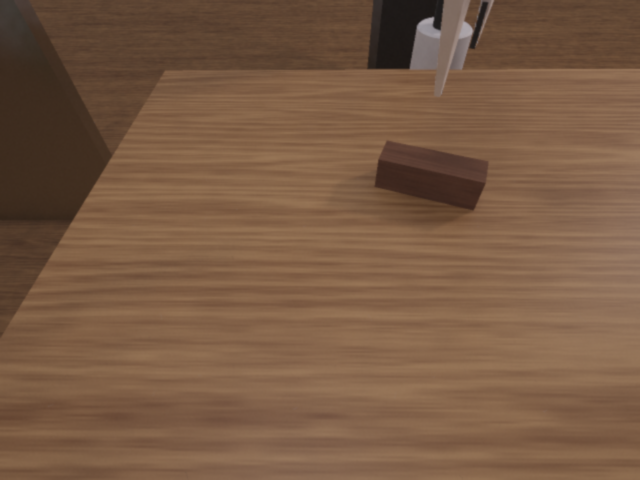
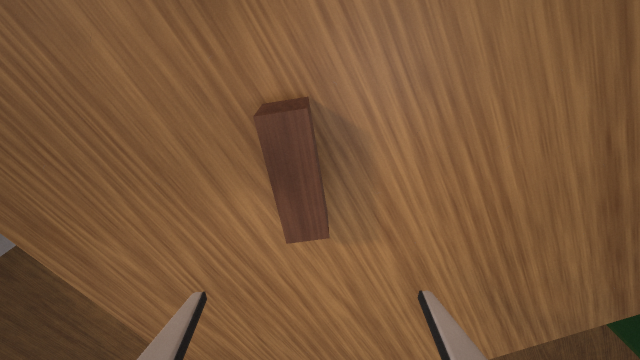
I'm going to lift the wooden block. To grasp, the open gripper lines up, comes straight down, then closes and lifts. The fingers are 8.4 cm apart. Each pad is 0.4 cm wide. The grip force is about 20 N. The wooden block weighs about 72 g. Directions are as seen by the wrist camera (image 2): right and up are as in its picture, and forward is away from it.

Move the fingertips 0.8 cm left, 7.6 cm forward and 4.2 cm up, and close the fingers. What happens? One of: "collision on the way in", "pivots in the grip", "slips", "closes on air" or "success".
closes on air
